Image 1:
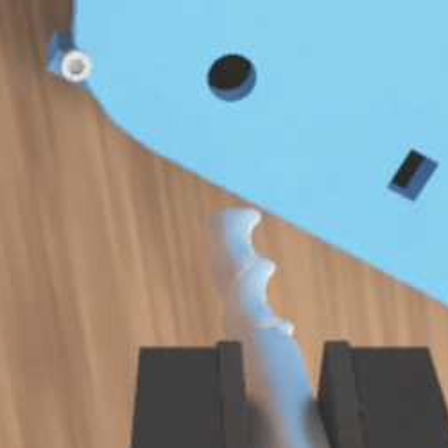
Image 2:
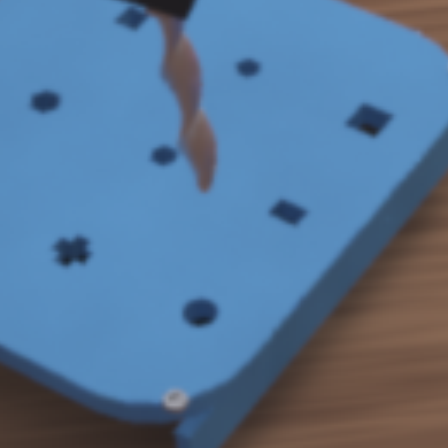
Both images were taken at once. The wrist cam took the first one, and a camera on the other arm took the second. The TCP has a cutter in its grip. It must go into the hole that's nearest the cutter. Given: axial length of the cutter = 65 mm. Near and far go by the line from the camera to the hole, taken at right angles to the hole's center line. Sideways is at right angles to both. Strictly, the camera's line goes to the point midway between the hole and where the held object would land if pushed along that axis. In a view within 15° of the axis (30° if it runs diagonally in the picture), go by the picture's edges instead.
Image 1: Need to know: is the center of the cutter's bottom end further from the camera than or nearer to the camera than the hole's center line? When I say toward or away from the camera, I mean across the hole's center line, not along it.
Further
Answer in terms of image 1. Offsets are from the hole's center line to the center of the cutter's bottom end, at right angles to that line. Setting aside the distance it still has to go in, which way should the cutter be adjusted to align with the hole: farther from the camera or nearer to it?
Nearer
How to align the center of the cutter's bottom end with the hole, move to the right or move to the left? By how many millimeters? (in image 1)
7 mm right
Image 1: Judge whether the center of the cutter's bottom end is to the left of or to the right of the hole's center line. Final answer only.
Left
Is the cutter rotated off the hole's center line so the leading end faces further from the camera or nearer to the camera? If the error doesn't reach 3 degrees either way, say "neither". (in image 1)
Further
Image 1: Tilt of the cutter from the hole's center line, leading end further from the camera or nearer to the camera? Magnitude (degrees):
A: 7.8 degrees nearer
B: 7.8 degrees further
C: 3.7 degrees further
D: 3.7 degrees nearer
C
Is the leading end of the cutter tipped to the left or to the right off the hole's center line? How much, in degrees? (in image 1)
2.1 degrees right
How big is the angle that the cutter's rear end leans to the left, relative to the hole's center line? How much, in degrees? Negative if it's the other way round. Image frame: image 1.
2.1
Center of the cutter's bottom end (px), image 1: (231, 221)
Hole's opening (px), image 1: (231, 77)
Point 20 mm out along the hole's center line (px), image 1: (255, 124)
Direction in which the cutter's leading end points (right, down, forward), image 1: [0.00, -0.28, 0.96]
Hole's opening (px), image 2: (200, 312)
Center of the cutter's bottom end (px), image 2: (203, 178)
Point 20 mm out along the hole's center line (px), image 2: (188, 233)
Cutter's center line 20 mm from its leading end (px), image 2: (183, 87)
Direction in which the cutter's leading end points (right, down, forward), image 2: [0.04, 0.53, 0.85]
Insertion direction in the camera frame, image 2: [0.00, 0.58, 0.82]
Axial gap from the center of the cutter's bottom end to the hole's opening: 38 mm
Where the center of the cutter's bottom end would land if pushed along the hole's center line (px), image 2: (225, 335)
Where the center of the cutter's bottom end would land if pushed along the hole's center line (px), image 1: (192, 114)
